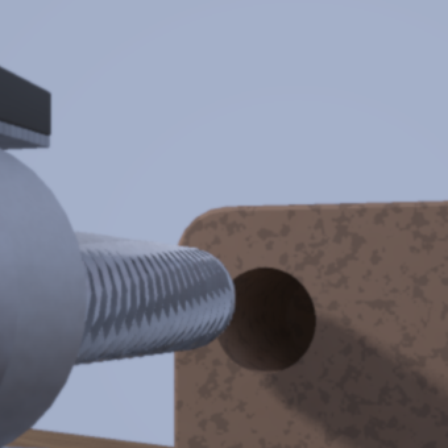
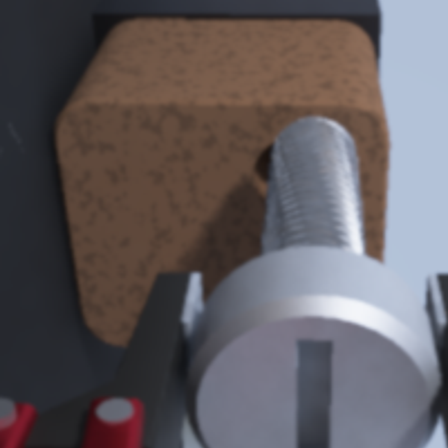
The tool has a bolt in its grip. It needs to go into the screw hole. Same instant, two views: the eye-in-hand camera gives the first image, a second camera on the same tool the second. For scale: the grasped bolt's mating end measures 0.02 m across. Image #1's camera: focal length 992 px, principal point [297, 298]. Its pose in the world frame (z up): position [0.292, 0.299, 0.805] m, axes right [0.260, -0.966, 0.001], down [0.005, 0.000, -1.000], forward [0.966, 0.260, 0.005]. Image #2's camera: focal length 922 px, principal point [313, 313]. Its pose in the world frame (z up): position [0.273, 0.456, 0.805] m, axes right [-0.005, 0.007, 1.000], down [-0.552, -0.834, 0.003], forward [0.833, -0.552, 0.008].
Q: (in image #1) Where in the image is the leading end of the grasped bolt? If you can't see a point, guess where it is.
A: [189, 298]
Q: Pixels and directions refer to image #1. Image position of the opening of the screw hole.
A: [264, 320]
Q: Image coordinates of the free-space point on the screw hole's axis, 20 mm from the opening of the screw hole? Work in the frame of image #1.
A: [232, 322]
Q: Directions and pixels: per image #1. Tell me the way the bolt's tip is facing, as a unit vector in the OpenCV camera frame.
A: [0.27, 0.00, 0.96]
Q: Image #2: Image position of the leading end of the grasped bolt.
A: [313, 156]
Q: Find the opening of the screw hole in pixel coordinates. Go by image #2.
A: [295, 177]
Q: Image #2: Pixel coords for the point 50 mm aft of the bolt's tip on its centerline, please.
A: [313, 264]
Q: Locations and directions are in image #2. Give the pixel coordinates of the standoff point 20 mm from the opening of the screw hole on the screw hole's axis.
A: [294, 214]
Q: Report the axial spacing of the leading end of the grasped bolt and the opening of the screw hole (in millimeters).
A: 12.6 mm
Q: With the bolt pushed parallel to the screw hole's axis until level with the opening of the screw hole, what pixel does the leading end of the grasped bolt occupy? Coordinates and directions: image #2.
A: [313, 134]
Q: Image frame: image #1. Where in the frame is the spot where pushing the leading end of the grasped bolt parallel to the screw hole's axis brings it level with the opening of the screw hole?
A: [211, 298]
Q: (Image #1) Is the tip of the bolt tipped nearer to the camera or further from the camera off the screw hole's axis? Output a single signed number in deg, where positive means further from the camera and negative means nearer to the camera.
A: -0.6
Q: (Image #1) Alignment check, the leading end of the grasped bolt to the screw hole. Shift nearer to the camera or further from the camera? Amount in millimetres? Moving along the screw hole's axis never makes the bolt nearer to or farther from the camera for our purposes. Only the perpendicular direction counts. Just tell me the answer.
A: Nearer, 11.2 mm
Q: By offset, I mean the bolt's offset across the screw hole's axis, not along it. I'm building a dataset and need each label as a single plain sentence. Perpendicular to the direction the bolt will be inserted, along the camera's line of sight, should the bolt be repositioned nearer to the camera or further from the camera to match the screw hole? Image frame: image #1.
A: It should be repositioned nearer to the camera.
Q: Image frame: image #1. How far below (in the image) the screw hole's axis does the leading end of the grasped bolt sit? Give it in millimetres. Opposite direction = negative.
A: -4.6
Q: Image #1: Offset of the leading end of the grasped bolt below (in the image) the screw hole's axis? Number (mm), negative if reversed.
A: -4.6
